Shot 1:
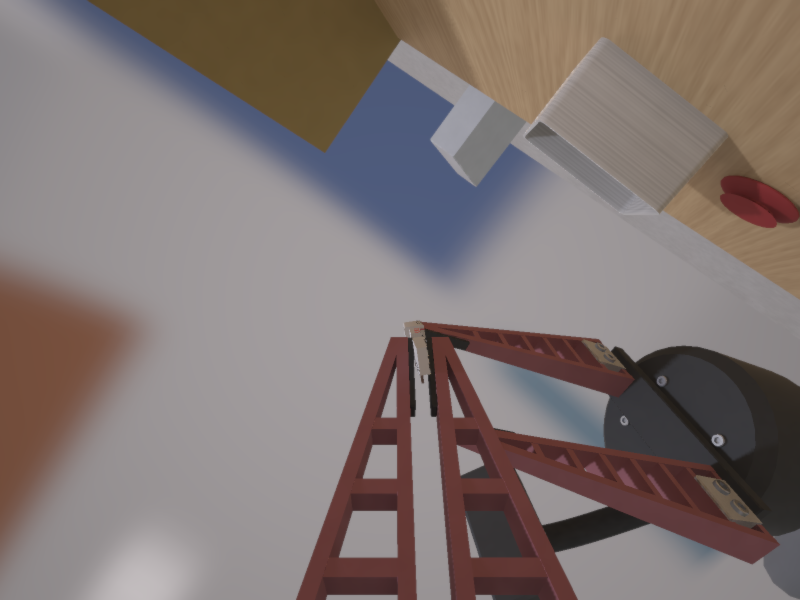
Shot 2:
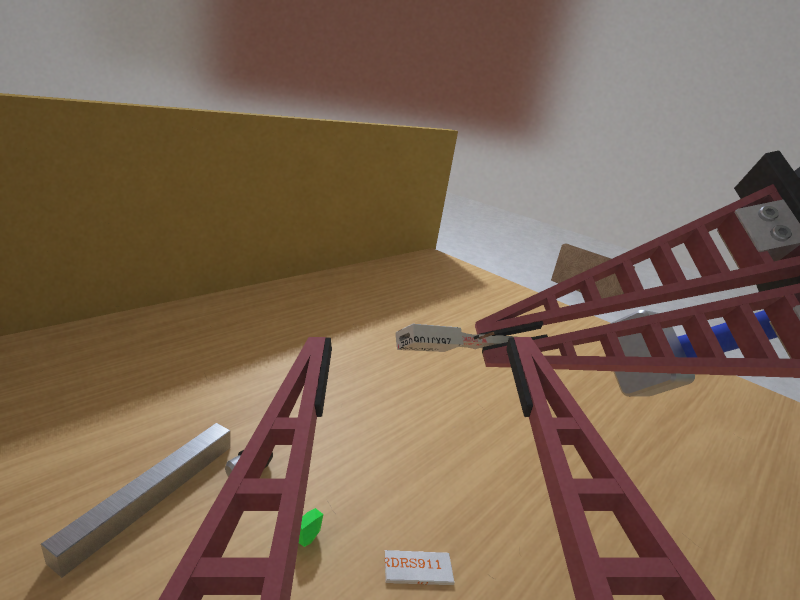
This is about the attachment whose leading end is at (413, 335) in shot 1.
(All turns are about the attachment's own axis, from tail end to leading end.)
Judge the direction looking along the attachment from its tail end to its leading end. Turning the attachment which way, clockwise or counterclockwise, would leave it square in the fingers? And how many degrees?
Clockwise, 8°

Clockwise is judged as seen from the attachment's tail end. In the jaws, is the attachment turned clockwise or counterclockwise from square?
Counterclockwise

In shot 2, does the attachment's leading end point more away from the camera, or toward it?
Toward

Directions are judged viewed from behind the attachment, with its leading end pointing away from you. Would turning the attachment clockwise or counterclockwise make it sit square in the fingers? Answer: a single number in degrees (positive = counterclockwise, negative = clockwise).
-8
